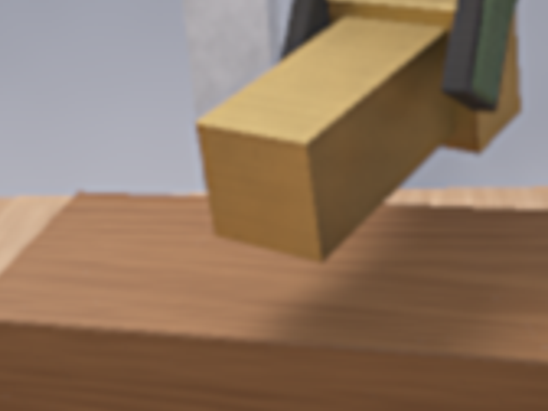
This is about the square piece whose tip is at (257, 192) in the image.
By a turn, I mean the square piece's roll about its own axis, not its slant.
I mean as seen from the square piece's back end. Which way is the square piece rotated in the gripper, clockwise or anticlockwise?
Anticlockwise
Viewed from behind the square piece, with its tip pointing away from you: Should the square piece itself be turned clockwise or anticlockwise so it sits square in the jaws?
Clockwise
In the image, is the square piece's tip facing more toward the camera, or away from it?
Toward
